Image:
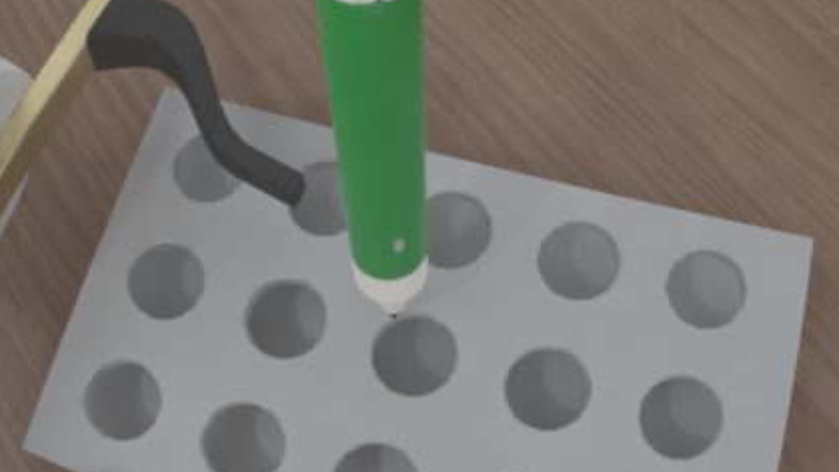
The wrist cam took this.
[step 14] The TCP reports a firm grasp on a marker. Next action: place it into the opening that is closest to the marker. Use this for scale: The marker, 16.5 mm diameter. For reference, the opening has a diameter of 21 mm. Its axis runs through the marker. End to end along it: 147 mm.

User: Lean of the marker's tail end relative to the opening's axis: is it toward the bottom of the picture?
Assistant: no

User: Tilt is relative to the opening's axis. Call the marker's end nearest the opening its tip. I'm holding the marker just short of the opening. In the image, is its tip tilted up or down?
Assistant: Down

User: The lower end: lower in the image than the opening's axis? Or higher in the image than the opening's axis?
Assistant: higher

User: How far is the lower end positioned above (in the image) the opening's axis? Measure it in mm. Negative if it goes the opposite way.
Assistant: 9.4

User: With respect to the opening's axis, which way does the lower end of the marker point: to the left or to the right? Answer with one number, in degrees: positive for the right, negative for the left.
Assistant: -2

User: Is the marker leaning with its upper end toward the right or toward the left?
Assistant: Its upper end is leaning toward the right.
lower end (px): [394, 315]
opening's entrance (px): [414, 354]
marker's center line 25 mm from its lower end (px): [390, 266]
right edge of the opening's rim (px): [456, 353]
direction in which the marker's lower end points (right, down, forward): [0.01, 0.67, 0.74]
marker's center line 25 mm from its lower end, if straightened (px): [385, 290]
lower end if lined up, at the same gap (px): [413, 352]
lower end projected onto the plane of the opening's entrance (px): [395, 317]
